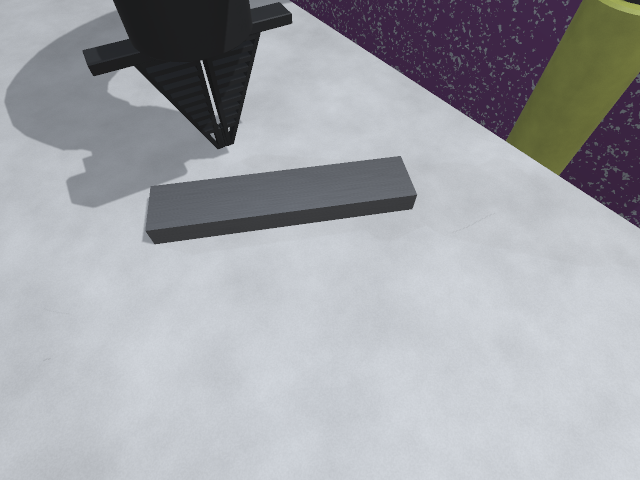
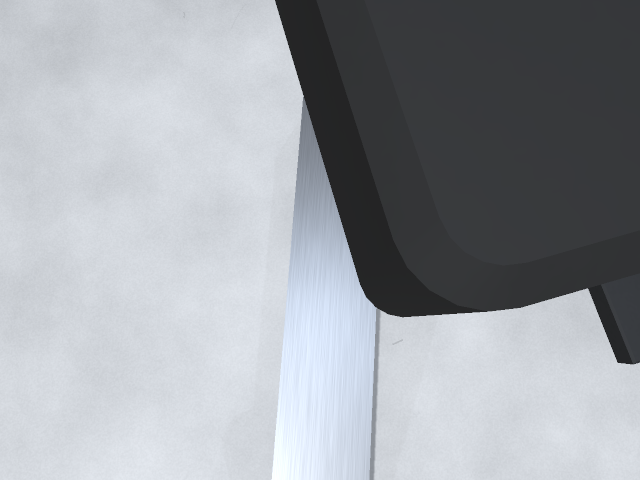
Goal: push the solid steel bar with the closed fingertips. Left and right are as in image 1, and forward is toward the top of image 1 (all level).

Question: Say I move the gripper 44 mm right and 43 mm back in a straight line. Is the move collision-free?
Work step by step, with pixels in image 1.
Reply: Path of the gripper's tip: [224, 144] to [285, 191]
Height above the table: 10 mm to 10 mm
After 38 mm, a finger hits the solid steel bar at [250, 174].
Answer: No
